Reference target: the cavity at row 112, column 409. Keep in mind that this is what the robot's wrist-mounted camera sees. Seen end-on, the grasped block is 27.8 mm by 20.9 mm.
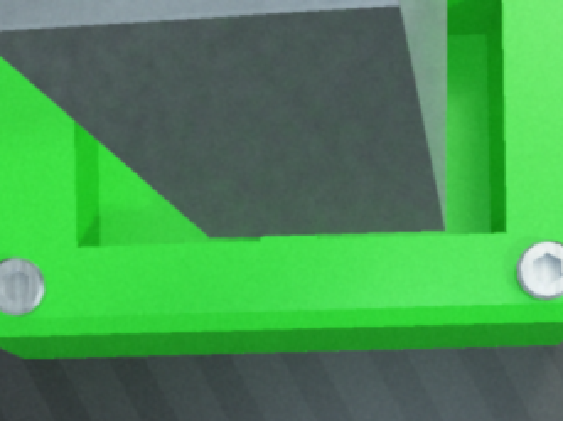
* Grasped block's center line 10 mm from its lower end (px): (311, 40)
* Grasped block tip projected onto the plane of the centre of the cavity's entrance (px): (329, 182)
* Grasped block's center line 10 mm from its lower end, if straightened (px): (325, 37)
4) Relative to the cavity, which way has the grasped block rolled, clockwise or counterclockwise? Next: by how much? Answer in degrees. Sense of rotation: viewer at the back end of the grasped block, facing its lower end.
1° clockwise
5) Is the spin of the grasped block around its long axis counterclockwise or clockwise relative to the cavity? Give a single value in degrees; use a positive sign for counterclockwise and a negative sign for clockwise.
-1
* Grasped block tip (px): (326, 77)
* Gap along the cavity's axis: 38.8 mm
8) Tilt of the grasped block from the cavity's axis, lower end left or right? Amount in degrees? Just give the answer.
7° right
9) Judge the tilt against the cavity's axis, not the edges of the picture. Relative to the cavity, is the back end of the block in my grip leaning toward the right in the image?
No
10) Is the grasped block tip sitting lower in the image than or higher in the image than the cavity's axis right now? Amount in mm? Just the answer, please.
8.0 mm lower
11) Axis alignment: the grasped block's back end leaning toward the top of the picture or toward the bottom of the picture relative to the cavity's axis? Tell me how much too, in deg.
1° down
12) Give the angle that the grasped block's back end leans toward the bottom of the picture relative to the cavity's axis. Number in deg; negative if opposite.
+1
